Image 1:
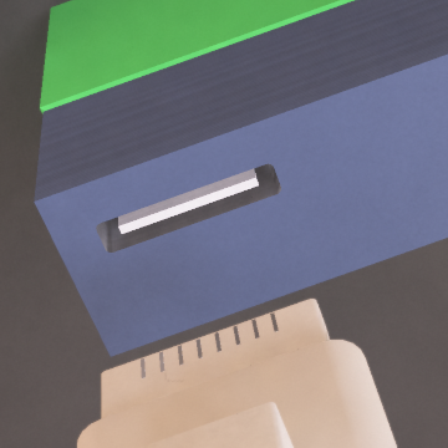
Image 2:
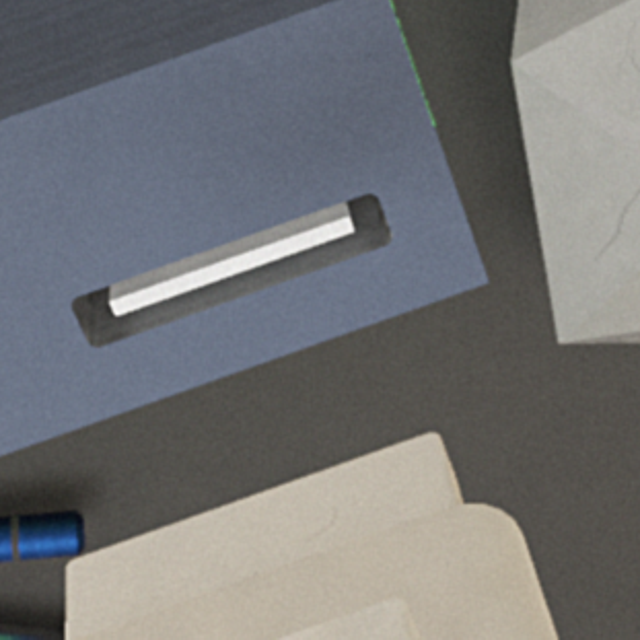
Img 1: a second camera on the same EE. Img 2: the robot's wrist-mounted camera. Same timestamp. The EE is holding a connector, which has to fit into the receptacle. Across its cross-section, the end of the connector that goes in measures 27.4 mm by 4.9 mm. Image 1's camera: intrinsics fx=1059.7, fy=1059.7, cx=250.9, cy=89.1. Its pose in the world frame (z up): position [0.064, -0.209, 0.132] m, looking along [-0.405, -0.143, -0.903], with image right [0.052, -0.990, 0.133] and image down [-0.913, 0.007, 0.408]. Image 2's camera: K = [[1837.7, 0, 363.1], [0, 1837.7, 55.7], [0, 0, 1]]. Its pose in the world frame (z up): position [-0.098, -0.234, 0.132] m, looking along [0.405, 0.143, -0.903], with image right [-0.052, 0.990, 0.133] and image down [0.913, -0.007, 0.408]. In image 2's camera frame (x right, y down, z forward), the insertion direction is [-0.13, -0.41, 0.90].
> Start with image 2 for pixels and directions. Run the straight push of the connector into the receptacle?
Yes. It's lined up and straight, so guide it straight in.

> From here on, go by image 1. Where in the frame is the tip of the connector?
[213, 348]

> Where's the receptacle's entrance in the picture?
[189, 208]

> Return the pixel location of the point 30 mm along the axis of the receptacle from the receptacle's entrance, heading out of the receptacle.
[208, 331]

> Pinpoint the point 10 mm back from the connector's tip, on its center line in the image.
[222, 404]

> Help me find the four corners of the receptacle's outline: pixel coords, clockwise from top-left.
[94, 225], [271, 162], [283, 192], [107, 254]

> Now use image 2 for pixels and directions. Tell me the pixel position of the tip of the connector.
[262, 520]

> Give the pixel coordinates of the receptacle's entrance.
[232, 271]

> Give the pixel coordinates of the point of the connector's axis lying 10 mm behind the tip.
[275, 618]

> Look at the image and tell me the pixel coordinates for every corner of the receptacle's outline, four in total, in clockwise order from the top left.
[67, 300], [376, 190], [395, 242], [91, 350]

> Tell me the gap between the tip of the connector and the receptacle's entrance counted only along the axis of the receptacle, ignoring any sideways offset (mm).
33.5 mm

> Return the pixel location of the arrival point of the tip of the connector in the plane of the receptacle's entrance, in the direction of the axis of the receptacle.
[229, 273]

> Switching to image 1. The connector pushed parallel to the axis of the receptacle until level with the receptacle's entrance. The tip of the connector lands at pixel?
[190, 207]
